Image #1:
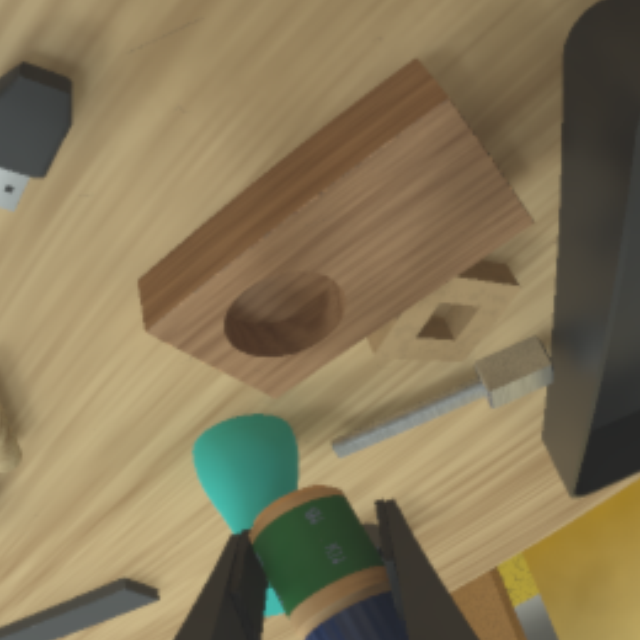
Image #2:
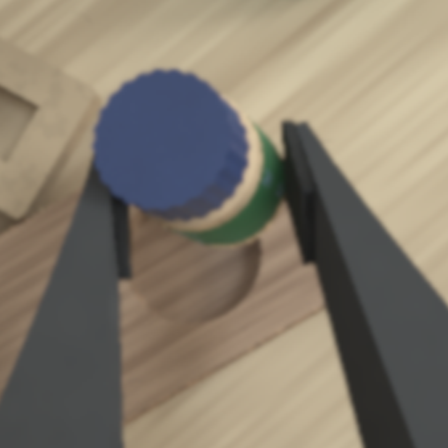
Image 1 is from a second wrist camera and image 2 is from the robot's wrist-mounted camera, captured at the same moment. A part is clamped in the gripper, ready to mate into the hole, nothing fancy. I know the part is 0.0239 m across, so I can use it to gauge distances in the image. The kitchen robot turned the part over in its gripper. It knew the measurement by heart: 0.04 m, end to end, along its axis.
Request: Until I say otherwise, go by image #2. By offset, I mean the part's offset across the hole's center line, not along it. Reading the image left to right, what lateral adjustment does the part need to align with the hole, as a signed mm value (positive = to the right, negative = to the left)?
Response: -11.9 mm
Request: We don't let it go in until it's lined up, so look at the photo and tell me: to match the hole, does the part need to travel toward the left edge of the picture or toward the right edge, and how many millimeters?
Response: Toward the left edge, 11.9 mm
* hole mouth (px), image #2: [191, 252]
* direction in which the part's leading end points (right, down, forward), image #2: [0.29, 0.21, 0.93]
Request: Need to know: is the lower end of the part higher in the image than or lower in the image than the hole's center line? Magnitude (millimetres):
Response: higher, 7.4 mm
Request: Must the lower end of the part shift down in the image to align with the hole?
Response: yes
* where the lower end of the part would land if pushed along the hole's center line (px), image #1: [246, 347]
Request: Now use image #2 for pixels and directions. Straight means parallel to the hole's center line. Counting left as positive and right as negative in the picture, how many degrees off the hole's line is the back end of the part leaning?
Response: 10.8°
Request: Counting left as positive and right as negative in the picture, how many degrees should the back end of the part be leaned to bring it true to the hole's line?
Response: -10.8°
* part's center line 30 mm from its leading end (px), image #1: [355, 625]
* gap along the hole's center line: 48.6 mm
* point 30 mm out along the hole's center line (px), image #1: [317, 412]
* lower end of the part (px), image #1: [293, 510]
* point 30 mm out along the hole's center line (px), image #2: [176, 237]
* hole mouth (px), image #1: [285, 317]
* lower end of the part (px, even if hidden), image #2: [227, 186]
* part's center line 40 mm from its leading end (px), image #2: [160, 138]
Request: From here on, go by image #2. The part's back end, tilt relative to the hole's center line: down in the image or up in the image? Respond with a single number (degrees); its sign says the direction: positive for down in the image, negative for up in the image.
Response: -2.1
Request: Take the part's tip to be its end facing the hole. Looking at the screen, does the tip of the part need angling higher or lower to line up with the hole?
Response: Higher
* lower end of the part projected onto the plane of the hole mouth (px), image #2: [242, 220]
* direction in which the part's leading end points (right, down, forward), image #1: [-0.45, -0.73, 0.51]
